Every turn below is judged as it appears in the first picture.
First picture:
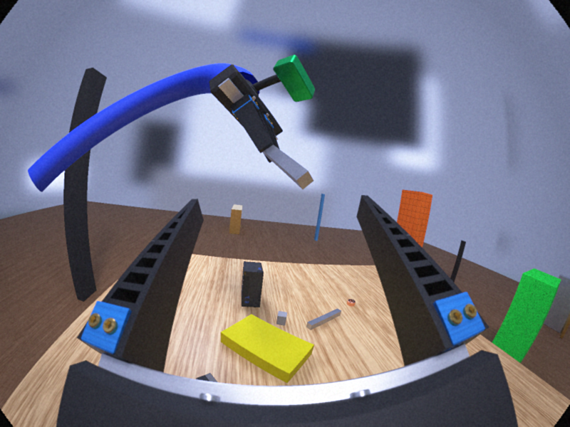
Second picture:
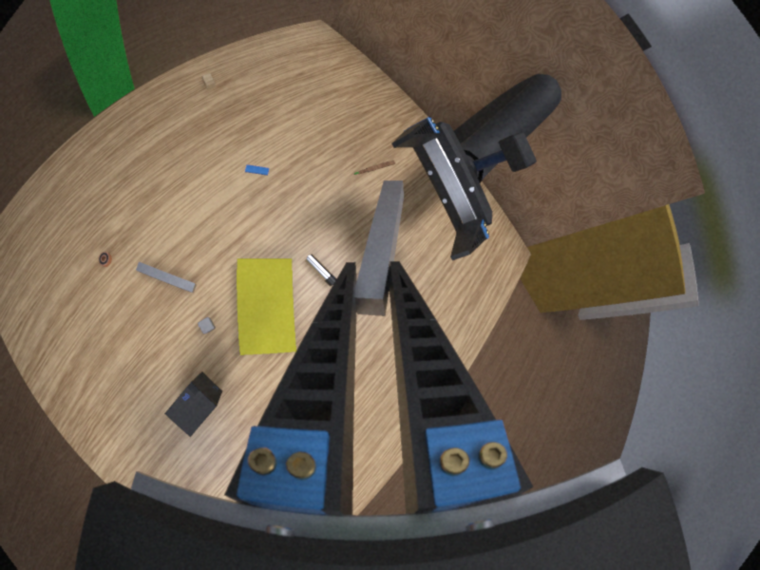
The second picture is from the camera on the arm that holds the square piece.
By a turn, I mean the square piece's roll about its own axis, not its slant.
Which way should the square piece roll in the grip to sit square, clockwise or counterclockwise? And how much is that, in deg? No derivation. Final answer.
Counterclockwise, 5.8°
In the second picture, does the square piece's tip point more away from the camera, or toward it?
Away
